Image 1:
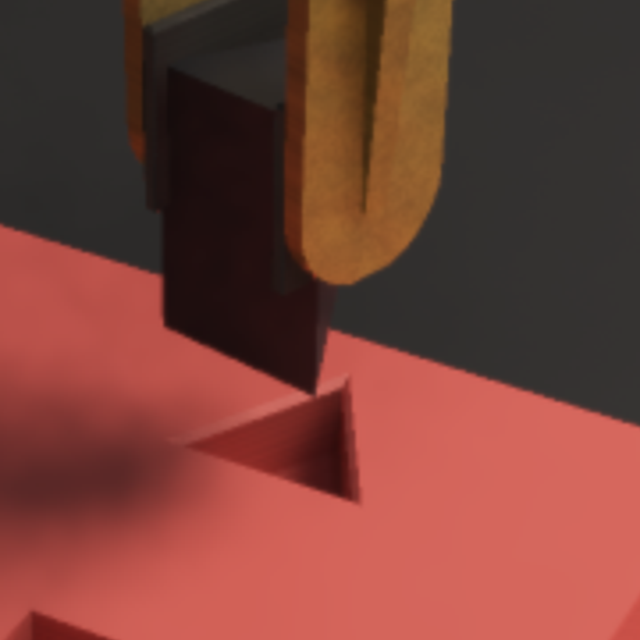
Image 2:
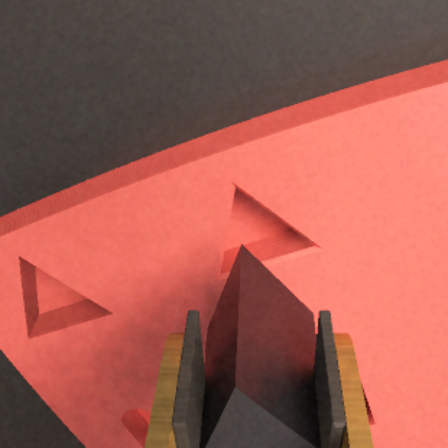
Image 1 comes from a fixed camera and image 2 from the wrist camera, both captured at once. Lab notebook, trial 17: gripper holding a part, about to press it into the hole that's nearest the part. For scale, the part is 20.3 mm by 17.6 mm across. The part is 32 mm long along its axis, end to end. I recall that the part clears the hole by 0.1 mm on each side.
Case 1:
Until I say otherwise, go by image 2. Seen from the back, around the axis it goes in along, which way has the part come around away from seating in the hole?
Clockwise

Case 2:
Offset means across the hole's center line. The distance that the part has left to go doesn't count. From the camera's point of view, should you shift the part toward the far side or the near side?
The near side

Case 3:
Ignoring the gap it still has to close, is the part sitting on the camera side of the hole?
No
